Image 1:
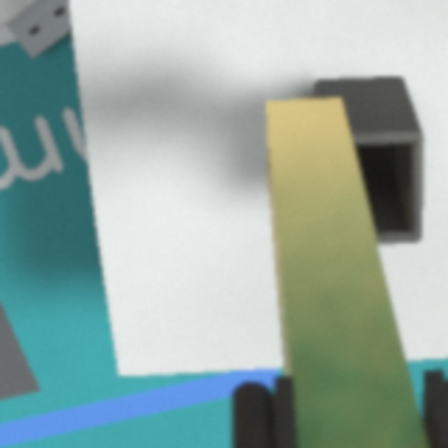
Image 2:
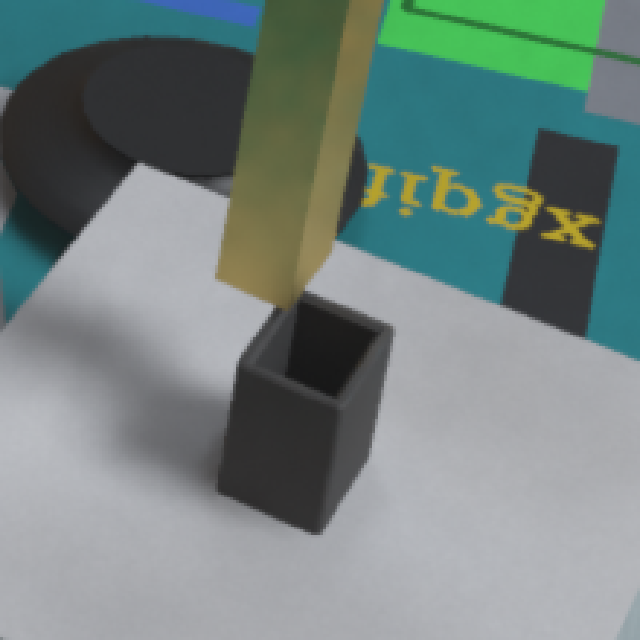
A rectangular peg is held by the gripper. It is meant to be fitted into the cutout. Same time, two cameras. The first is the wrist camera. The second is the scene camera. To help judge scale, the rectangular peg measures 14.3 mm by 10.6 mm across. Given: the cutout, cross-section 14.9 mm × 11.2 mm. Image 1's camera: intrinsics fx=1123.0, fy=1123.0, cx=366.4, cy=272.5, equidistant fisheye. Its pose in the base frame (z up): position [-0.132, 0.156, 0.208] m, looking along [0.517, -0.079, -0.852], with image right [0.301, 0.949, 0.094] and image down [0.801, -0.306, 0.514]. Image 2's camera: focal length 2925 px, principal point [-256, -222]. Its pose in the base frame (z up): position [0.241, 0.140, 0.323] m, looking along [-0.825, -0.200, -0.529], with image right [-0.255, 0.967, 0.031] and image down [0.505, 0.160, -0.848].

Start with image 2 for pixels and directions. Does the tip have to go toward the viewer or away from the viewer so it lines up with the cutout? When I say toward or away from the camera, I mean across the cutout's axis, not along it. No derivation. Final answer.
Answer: toward
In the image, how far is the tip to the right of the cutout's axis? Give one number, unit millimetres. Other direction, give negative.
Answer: -7
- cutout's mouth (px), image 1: [373, 191]
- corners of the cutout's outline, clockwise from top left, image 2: [299, 295], [378, 328], [335, 394], [254, 360]
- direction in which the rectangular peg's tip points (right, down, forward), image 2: [-0.05, 0.84, 0.54]
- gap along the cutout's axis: 2 mm
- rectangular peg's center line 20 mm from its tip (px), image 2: [296, 150]
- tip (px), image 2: [273, 265]
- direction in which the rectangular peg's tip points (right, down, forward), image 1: [-0.11, -0.51, 0.85]
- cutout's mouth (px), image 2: [316, 344]
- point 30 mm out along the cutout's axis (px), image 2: [348, 165]
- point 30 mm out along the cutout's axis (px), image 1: [397, 300]
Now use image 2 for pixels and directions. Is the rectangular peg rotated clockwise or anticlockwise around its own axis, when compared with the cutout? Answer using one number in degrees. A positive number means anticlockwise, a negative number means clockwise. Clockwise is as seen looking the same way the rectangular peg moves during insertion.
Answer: -1.1
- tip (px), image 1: [303, 146]
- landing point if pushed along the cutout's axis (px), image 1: [303, 140]
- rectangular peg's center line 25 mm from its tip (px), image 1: [317, 229]
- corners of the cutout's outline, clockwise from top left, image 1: [334, 147], [412, 144], [410, 233], [336, 237]
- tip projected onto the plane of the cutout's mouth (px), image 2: [271, 277]
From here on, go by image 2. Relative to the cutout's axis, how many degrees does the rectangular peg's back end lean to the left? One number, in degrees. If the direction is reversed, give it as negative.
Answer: -1.1
